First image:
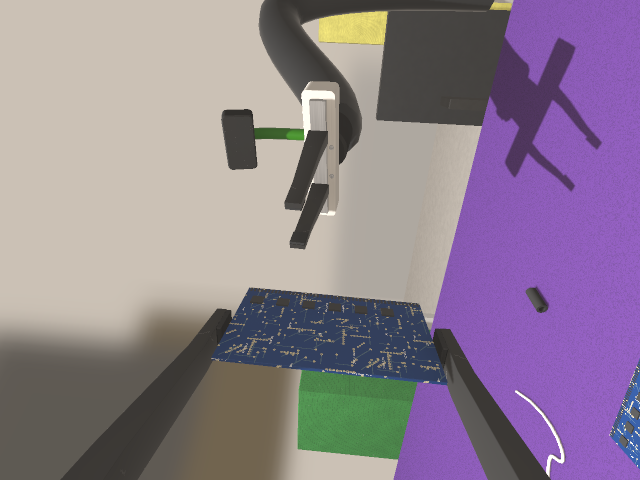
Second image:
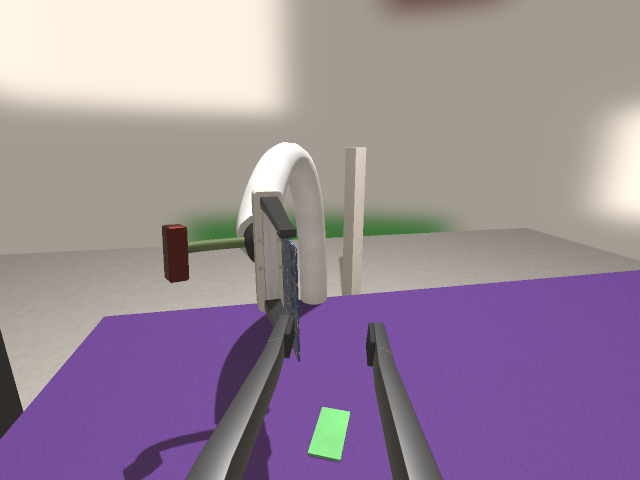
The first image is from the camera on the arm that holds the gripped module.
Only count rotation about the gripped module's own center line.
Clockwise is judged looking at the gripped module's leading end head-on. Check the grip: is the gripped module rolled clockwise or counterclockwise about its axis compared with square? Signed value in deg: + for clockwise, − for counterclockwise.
-1
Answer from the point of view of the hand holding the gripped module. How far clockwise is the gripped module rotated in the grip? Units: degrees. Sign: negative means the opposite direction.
+1
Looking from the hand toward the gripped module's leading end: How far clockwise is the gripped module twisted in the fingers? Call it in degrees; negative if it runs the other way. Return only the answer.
+1
